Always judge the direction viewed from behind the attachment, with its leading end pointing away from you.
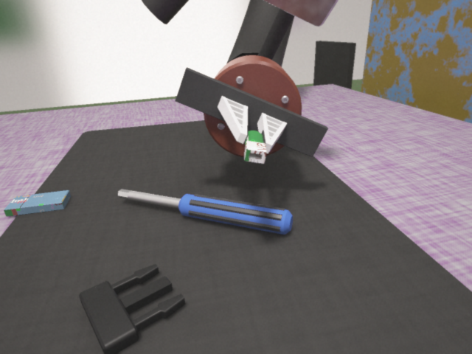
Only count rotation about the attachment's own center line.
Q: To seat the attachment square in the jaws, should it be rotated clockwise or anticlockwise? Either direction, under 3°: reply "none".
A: anticlockwise
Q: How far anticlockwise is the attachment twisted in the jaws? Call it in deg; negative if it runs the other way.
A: -14
